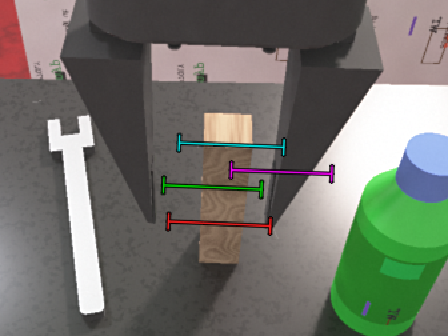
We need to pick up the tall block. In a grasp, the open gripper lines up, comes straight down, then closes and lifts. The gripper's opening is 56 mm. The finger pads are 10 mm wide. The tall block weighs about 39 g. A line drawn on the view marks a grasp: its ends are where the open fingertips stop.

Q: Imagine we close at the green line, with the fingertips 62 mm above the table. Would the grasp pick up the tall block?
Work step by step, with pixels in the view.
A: Open fingertips: (163, 185) and (261, 189)
Way in: clear.
The fingers overlap it by 42 mm from their tips.
Width at the pads: 27 mm
Once gripped, the pads press on it head-on.
Weight: about 39 g
Center of mass: (222, 194), 3 mm horizontally from the middle of where it's gripped
The pads can hold that.
Answer: Yes
